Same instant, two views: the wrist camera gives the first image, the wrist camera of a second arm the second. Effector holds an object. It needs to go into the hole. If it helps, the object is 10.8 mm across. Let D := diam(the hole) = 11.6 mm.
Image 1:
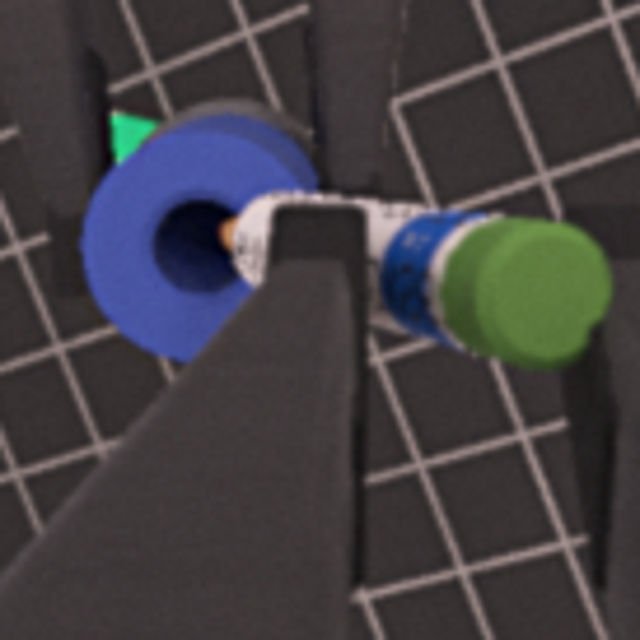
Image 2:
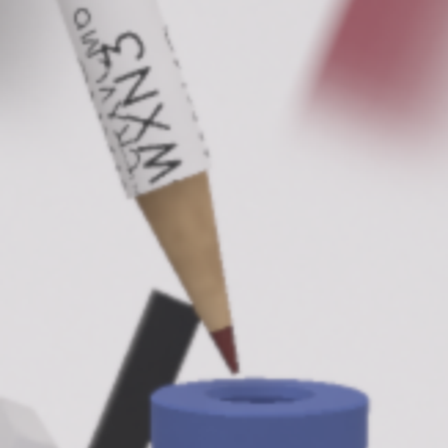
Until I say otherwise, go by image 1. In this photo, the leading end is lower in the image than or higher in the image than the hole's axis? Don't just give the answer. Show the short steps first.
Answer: Leading end at [223, 231], hole at [200, 248]
Gap along the axis ≈ 2.9 mm
Pushed straight in, it lands at [224, 228]
Its miss has a component of 19.7 px toward the top of the picture
Scale that way ≈ 8.41 px/mm
Offset = 19.7 / 8.41 = 2.3 mm
=> Higher
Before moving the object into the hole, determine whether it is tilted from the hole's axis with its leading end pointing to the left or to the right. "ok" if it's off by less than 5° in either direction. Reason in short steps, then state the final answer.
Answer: Leading end at [223, 231]
50 mm back along its center line: [368, 260]
If it were straight, that would be at [183, 292]
The difference has a component of 184.0 px to the right
At about 11.13 px/mm, that's 184.0 / 11.13 = 16.5 mm
Its tail end leans asin(16.5 / 50) = 19° that way, so its leading end points to the left
=> Left
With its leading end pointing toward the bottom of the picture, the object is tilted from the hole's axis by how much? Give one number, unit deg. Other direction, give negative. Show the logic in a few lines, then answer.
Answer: Leading end at [223, 231]
50 mm back along its center line: [368, 260]
If it were straight, that would be at [183, 292]
The difference has a component of 27.1 px toward the top of the picture
At about 10.94 px/mm, that's 27.1 / 10.94 = 2.5 mm
Its tail end leans asin(2.5 / 50) = 3° that way, so its leading end points toward the bottom of the picture
=> 3
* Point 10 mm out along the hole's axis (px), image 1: [192, 259]
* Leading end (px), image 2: [235, 373]
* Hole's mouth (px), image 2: [259, 393]
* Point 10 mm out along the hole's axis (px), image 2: [260, 313]
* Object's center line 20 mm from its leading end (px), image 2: [181, 215]
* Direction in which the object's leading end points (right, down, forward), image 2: [0.33, 0.90, 0.27]
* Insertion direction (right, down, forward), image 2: [0.00, 0.96, 0.27]
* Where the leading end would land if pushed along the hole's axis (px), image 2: [235, 396]
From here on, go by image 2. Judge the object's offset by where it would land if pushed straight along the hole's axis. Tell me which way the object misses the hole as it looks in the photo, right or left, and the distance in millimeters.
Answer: Left, 3.0 millimeters
